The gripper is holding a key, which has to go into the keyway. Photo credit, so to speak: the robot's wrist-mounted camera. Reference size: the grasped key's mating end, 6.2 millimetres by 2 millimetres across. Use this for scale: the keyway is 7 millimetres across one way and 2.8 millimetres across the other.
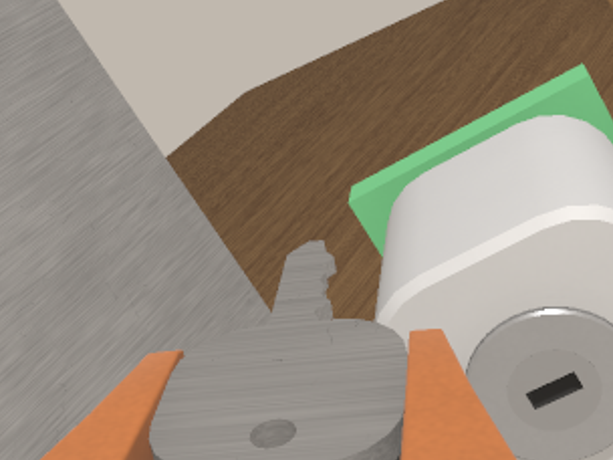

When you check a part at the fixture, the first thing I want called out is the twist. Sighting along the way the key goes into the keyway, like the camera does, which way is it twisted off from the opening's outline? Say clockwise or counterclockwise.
clockwise
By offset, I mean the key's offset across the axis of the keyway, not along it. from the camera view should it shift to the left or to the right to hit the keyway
to the right
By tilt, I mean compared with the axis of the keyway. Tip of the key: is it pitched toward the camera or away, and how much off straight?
Toward, 3°
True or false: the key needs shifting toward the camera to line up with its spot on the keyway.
False
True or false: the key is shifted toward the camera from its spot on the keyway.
True
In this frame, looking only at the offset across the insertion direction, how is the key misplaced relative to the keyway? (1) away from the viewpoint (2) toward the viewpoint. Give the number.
2
